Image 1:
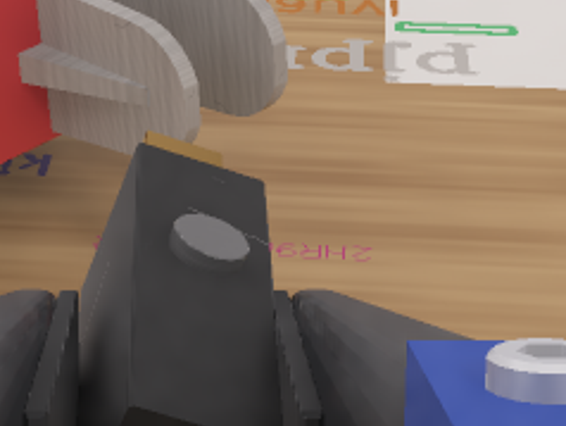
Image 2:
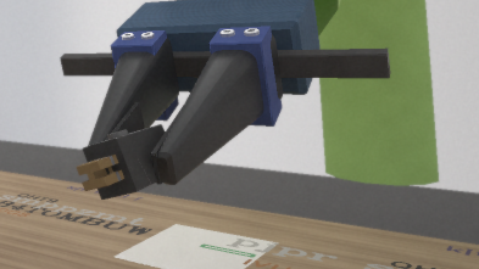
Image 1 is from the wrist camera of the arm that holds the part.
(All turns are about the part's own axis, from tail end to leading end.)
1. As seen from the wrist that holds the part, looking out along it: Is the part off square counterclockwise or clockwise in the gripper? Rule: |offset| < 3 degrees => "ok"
clockwise

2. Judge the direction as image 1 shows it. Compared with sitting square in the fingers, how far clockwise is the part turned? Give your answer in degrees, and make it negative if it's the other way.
19.6

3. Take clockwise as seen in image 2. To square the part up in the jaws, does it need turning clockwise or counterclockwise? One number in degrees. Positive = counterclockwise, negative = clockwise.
-19.6

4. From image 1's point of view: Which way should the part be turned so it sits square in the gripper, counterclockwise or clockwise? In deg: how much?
counterclockwise, 19.6 degrees
